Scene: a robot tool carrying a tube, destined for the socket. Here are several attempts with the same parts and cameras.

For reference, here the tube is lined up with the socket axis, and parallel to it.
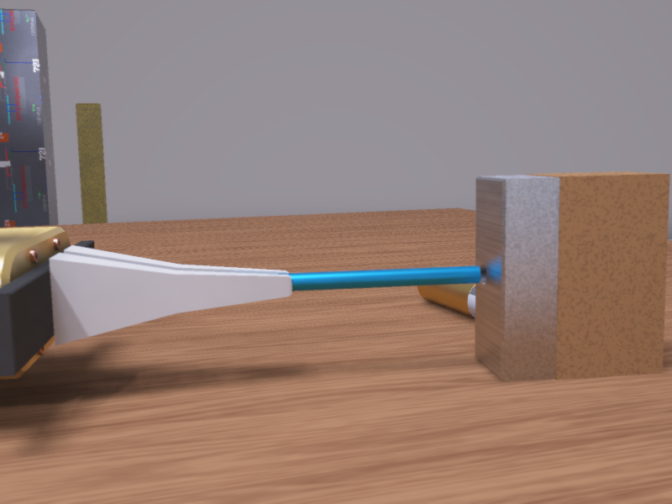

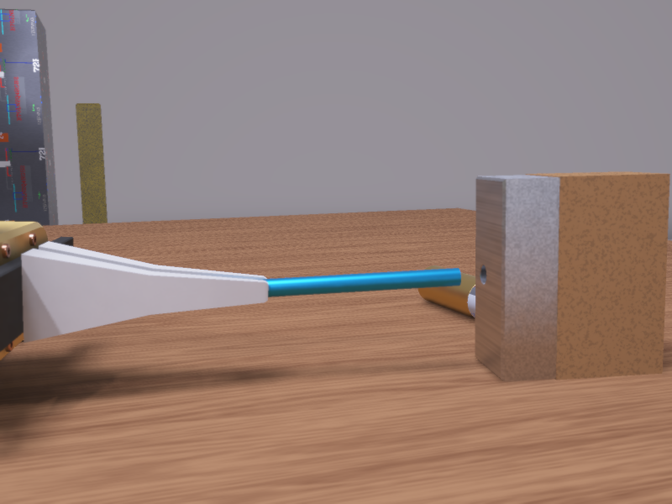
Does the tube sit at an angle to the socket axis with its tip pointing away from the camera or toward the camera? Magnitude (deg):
Toward, 1 deg
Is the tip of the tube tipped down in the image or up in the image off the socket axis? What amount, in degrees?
Up, 1 deg
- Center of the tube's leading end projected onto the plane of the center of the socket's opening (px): (486, 275)

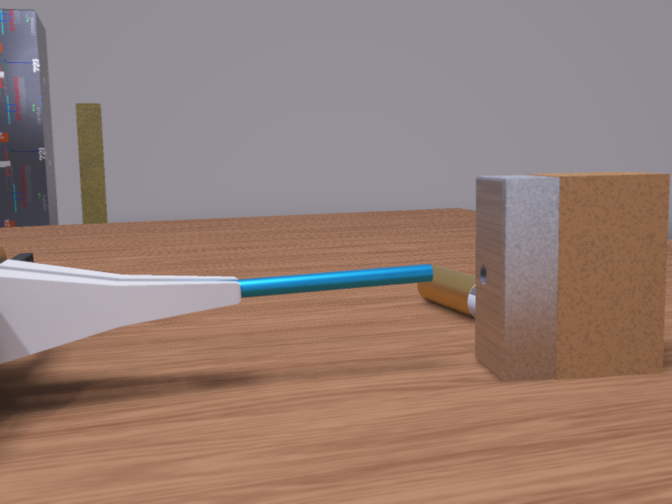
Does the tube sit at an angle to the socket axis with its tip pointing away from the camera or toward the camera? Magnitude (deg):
Away, 3 deg
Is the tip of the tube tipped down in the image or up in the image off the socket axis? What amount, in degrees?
Up, 2 deg
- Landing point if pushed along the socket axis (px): (484, 270)

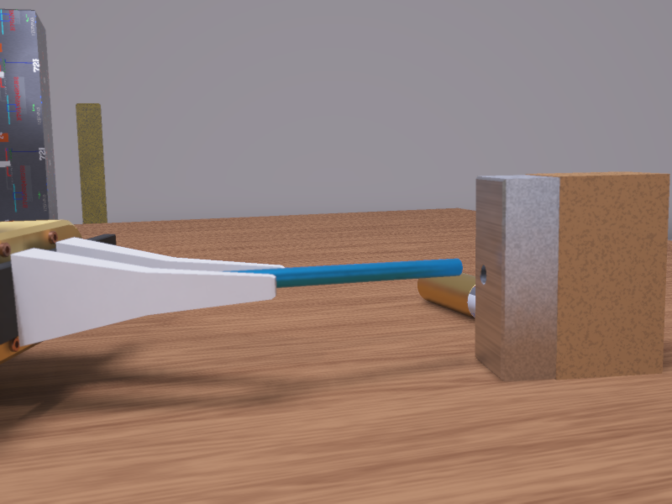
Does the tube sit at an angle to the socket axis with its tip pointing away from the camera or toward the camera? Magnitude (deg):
Away, 18 deg
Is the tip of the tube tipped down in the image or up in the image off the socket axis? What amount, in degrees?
Up, 1 deg
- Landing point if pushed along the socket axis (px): (482, 266)

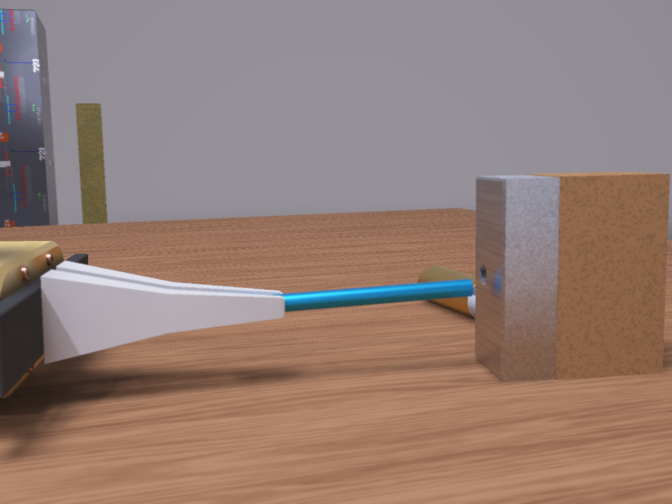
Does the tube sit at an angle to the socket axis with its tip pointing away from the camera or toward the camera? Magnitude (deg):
Away, 1 deg
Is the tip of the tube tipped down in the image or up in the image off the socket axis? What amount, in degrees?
Up, 2 deg
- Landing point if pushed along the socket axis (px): (483, 287)

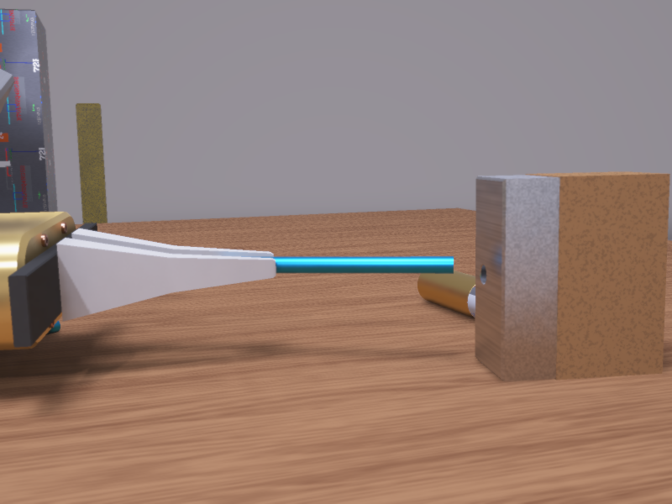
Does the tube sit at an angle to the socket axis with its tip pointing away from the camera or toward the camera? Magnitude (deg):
Toward, 17 deg
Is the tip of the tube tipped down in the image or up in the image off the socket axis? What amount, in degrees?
Down, 2 deg
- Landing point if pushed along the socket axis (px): (477, 264)

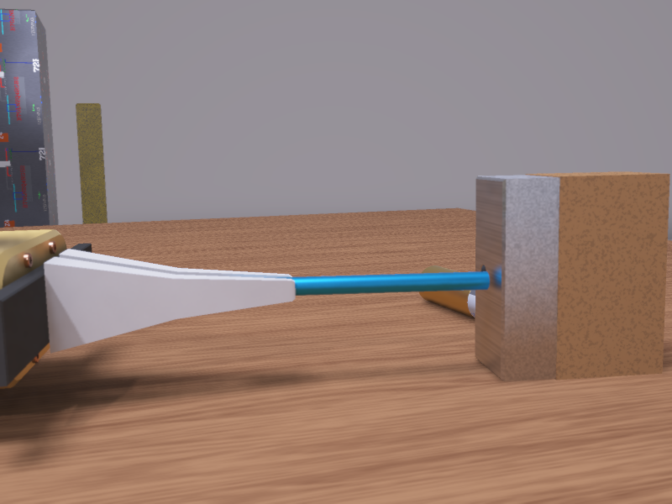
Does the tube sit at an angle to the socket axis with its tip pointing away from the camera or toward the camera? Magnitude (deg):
0 deg
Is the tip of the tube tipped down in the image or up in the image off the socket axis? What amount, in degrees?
Down, 1 deg
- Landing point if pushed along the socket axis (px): (490, 280)
